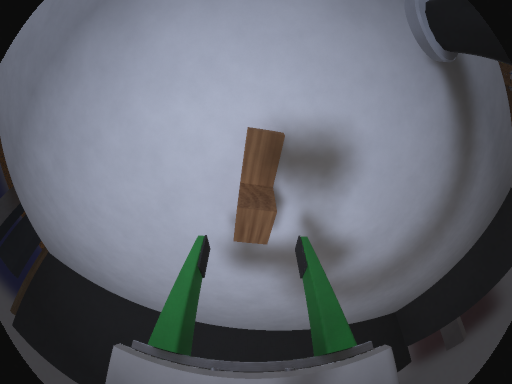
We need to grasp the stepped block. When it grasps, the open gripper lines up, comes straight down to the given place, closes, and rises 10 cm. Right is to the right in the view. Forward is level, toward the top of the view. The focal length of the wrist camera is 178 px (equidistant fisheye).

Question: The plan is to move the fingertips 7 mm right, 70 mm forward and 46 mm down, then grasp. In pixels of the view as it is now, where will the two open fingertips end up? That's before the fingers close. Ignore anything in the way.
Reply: (217, 135) and (304, 137)

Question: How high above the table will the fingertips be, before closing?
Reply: 21 mm

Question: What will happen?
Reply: A finger catches its edge, and pushes it aside.
